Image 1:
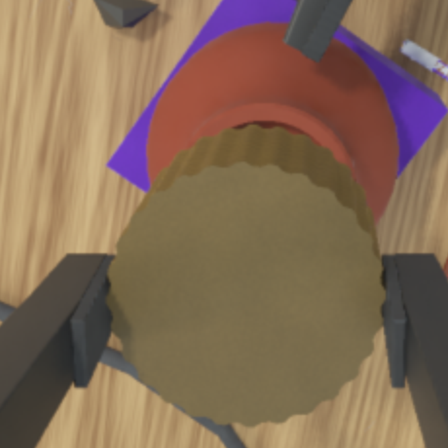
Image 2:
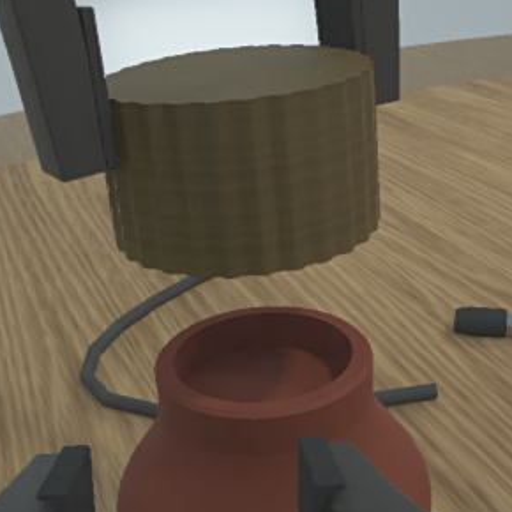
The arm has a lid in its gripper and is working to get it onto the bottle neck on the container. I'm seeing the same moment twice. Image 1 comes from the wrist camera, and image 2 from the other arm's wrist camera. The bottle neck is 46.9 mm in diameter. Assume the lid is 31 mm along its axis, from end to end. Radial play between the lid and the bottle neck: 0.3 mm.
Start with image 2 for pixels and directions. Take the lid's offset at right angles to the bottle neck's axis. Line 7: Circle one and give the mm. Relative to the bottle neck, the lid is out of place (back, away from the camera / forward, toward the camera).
Back, away from the camera, 1.7 mm

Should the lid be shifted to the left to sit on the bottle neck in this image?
No
